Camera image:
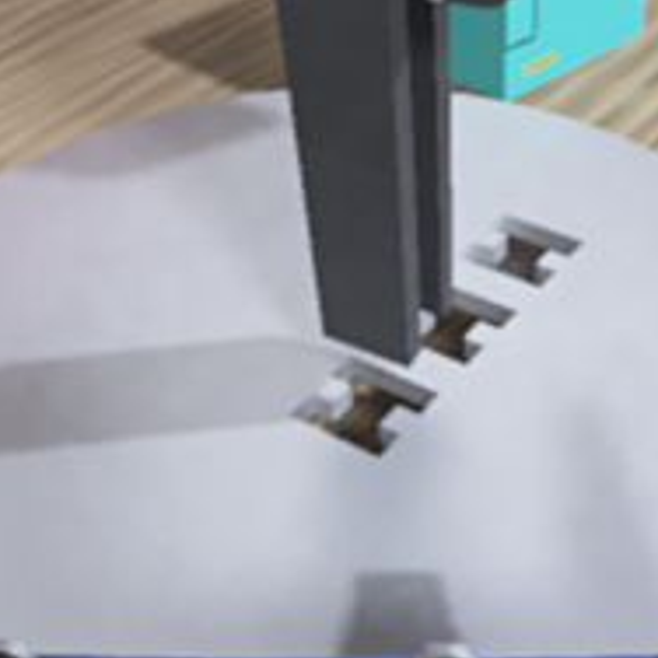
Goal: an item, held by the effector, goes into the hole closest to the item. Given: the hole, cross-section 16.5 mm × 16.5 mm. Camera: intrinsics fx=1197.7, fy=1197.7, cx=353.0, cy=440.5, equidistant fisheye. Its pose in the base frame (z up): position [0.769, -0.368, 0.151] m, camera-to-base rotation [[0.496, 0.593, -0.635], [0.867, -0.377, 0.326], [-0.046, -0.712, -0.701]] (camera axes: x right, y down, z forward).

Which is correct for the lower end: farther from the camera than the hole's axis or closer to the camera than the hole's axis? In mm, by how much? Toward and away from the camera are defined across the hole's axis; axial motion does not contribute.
Farther, 7.0 mm
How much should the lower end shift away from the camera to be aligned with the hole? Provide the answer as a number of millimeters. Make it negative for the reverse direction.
-7.0
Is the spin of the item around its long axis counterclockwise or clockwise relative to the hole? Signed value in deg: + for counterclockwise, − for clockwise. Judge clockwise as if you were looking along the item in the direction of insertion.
+6
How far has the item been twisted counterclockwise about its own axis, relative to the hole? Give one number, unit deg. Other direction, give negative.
+6
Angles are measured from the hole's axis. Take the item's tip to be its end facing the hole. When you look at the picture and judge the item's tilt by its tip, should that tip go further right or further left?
The tip should go further left.
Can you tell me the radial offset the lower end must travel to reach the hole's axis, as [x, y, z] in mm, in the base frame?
[4.1, -7.0, 0.0]
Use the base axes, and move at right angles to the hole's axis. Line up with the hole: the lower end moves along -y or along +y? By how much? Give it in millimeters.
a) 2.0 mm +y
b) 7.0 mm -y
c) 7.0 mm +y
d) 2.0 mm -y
b
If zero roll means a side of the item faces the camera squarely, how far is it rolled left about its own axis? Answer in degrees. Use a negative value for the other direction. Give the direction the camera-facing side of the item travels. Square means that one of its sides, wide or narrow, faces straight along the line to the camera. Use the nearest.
+31
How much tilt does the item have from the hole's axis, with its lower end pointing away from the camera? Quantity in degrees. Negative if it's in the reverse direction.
+11
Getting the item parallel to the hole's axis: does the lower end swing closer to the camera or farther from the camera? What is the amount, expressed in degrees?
Closer, 11 deg
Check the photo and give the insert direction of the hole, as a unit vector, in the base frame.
[0.00, 0.00, -1.00]
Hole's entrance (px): (365, 404)
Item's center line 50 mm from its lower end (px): (368, 54)
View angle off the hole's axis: 47 deg
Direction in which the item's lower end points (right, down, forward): [0.07, 0.57, 0.82]
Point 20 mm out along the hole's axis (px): (359, 300)
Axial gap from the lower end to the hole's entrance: 10.2 mm
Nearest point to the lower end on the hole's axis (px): (362, 353)
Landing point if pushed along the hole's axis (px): (390, 372)
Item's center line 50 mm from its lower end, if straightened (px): (377, 15)
